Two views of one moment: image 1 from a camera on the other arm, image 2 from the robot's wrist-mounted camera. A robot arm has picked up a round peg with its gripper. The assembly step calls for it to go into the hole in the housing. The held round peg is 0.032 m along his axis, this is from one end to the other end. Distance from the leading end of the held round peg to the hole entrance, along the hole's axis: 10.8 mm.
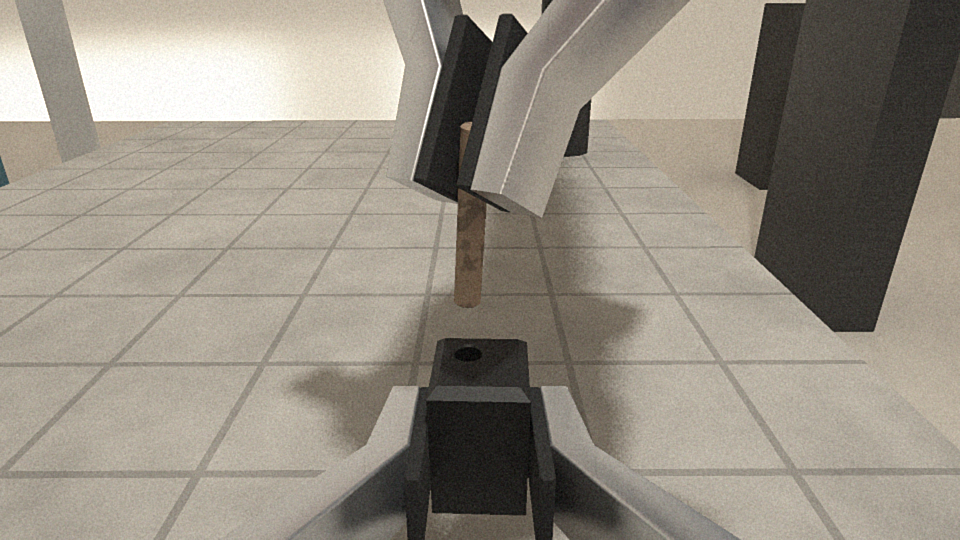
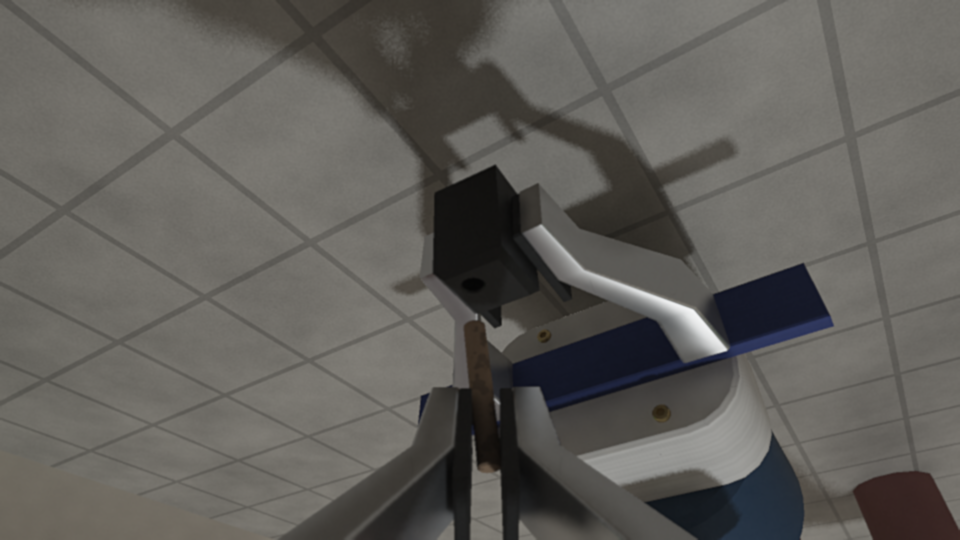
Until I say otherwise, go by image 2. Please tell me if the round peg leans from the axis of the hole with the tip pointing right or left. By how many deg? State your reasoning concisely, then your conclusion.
Tip at (474, 325)
30 mm back along its center line: (488, 459)
If it were straight, that would be at (478, 459)
The difference has a component of 10.5 px right
At about 5.4 px/mm, that's 10.5 / 5.4 = 1.9 mm
Its rear end leans asin(1.9 / 30) = 4° that way, so its tip points left
=> 4 degrees left

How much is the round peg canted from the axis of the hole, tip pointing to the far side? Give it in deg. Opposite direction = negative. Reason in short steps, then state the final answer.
If it were straight, the round peg would be seen about 56° from end-on
It's seen about 56° from end-on
Its rear end leans 56 - 56 = 0°
=> 0
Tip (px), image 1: (467, 302)
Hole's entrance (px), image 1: (468, 352)
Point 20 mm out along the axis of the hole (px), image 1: (467, 255)
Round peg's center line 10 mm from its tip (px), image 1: (469, 252)
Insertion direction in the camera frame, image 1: [0.00, 0.90, 0.43]
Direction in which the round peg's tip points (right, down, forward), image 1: [-0.05, 0.89, 0.46]
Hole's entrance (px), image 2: (473, 285)
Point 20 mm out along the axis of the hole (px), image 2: (475, 362)
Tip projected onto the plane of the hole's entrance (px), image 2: (472, 285)
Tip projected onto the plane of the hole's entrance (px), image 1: (467, 352)
